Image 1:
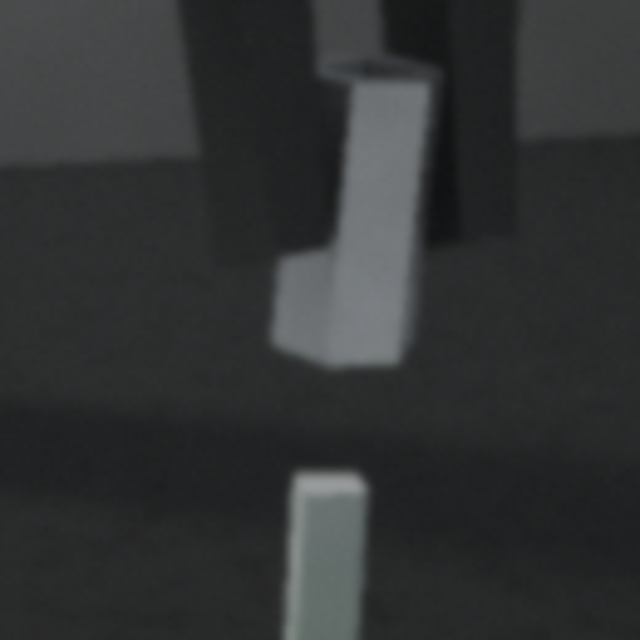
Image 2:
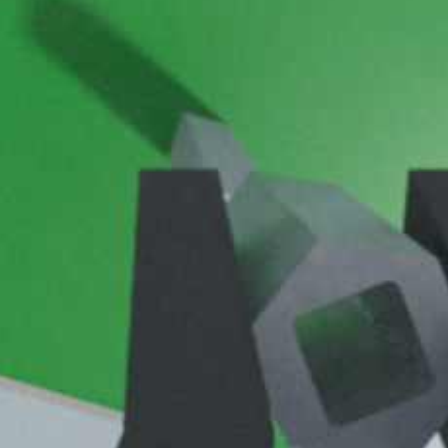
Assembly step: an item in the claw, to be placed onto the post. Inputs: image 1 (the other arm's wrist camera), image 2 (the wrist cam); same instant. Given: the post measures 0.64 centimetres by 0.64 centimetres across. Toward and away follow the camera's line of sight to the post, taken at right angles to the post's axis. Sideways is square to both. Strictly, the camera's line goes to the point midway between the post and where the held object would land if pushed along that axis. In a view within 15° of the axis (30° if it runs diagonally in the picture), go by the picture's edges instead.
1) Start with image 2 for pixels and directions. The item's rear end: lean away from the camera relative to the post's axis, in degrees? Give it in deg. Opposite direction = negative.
-5
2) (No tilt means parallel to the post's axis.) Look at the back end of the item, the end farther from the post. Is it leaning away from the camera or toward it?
Toward it
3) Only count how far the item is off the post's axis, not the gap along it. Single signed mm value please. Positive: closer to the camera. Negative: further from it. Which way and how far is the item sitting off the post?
2
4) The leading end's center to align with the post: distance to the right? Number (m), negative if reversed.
-0.002
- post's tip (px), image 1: (330, 483)
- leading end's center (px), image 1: (342, 345)
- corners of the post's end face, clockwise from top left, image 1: (294, 474), (356, 474), (367, 493), (304, 493)
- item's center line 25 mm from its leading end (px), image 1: (369, 83)
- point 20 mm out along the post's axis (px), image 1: (342, 286)
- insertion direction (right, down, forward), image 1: [-0.01, 0.93, 0.36]
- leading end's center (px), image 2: (282, 252)
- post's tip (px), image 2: (241, 233)
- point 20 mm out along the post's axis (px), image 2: (278, 313)
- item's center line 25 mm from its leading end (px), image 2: (358, 347)
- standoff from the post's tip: 0.015 m
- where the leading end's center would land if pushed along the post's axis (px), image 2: (254, 200)
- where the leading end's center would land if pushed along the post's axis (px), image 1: (333, 493)
